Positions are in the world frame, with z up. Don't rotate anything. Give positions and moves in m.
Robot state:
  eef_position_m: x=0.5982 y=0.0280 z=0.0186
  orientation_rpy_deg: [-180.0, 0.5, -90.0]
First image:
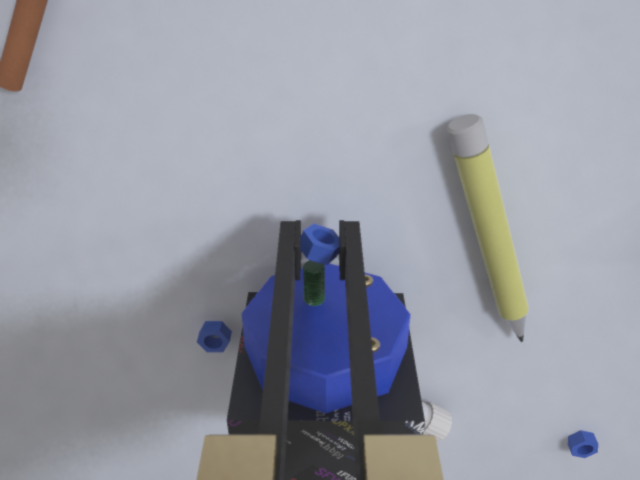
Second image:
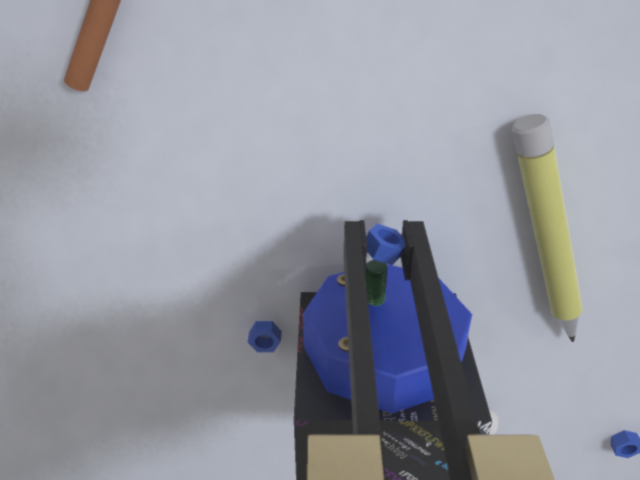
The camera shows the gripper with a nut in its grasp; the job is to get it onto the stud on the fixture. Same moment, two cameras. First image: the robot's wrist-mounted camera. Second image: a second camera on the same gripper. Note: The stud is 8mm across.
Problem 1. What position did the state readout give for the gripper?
x=0.5982 y=0.0280 z=0.0186
